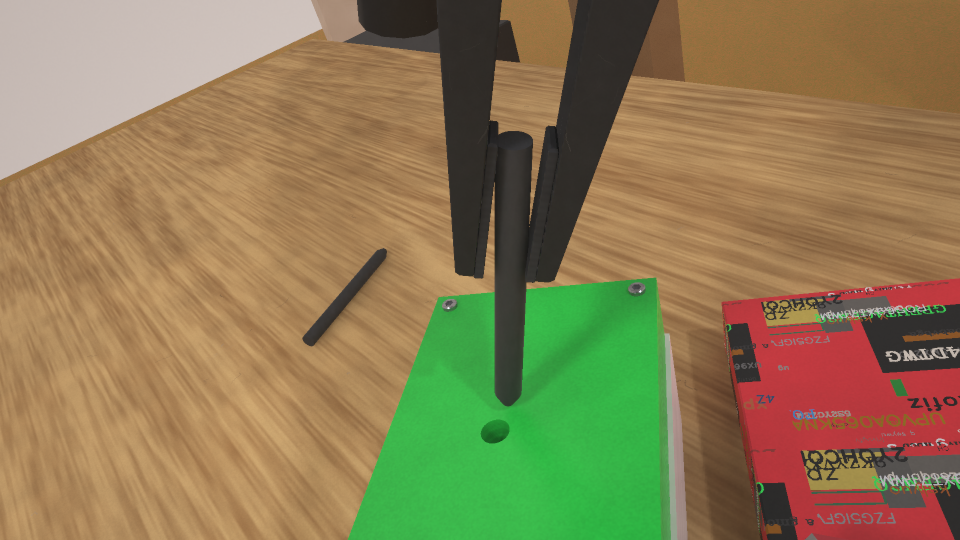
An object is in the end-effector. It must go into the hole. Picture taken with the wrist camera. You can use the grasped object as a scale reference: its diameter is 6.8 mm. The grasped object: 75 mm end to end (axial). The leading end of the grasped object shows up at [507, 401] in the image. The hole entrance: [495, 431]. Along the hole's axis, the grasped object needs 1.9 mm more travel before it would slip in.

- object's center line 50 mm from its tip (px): [511, 250]
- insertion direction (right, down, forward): [0.26, 0.78, 0.57]
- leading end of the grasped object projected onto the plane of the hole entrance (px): [509, 406]
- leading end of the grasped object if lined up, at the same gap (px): [493, 426]
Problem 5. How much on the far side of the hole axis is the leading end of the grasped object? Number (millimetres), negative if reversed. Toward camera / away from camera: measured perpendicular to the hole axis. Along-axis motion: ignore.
+6
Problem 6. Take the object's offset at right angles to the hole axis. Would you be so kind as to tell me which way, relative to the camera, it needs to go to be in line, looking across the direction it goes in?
Toward the camera
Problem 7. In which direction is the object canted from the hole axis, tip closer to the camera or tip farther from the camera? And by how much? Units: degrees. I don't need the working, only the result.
farther, 9°
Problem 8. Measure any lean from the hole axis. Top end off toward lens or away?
toward
